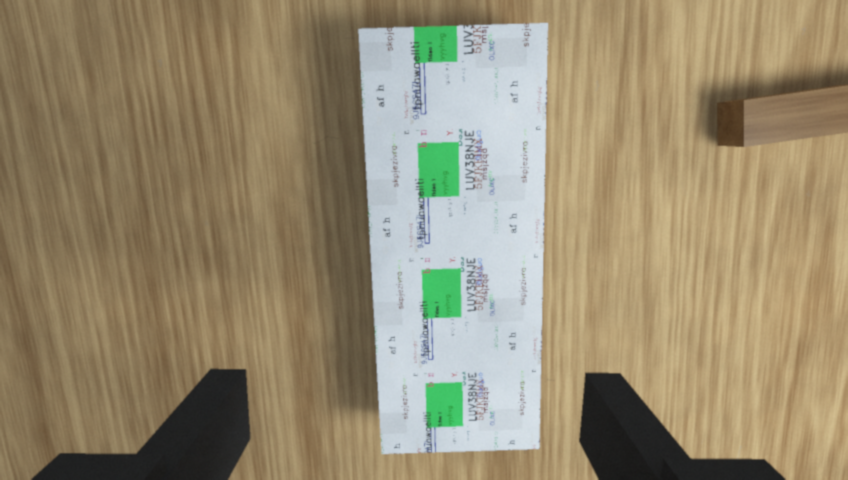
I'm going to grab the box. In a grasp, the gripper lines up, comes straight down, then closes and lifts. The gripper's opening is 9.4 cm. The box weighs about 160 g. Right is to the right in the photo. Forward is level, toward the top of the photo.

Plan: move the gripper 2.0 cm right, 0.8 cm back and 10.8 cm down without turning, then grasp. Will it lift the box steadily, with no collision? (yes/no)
yes

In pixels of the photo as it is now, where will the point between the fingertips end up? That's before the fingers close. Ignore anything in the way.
(458, 303)
